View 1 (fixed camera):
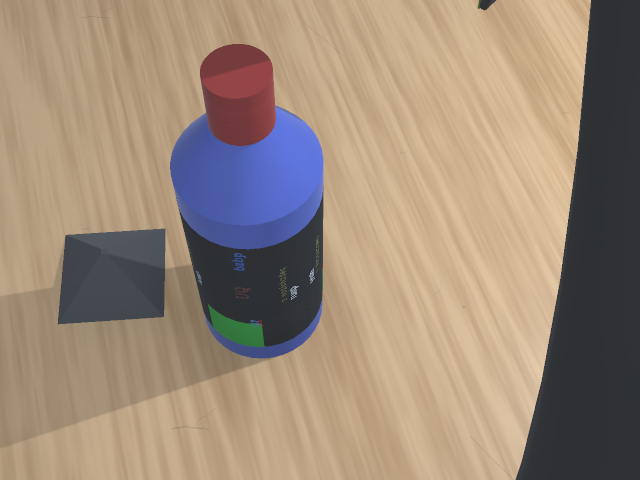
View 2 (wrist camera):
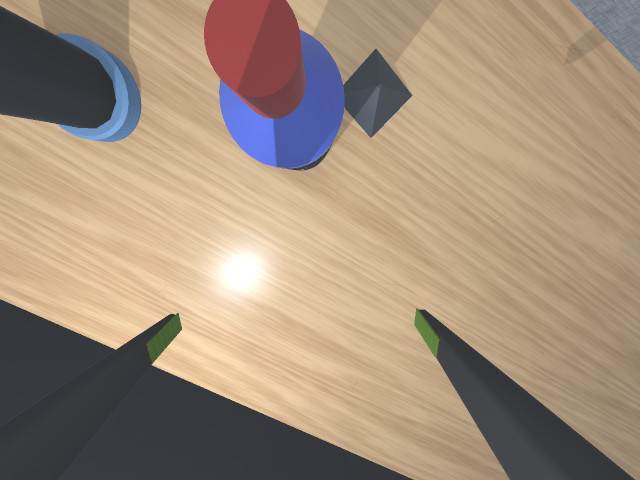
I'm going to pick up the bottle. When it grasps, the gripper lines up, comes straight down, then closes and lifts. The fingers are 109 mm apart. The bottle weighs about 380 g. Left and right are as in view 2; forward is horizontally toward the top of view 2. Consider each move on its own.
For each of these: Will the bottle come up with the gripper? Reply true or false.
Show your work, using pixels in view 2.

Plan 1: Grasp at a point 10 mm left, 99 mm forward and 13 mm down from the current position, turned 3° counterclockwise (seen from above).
Open fingertips: (131, 92) and (407, 74)
Their height above the table: 168 mm
Way in: clear.
The fingers overlap it by 23 mm from their tips.
Width at the pads: 27 mm
Once gripped, the pads press on it head-on.
Weight: about 380 g
Center of mass: (293, 124), 3 mm horizontally from the middle of where it's gripped
The pads can hold that.
Answer: true

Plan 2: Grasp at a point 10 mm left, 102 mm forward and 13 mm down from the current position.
Open fingertips: (128, 77) and (407, 73)
Their height above the table: 168 mm
Way in: clear.
The fingers overlap it by 23 mm from their tips.
Width at the pads: 27 mm
Once gripped, the pads press on it head-on.
Weight: about 380 g
Center of mass: (293, 124), 1 mm horizontally from the middle of where it's gripped
The pads can hold that.
Answer: true
